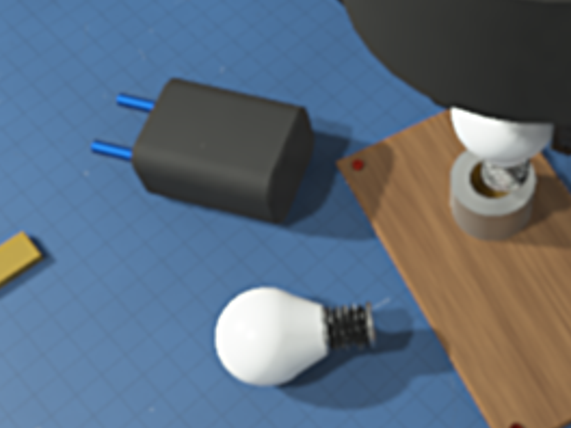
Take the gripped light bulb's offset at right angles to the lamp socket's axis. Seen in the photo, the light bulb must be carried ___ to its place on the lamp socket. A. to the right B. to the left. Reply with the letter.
B

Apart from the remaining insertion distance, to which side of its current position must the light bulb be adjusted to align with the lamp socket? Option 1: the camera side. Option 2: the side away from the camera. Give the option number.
2

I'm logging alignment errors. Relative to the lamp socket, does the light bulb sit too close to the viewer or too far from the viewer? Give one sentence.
It sits too close to the viewer.
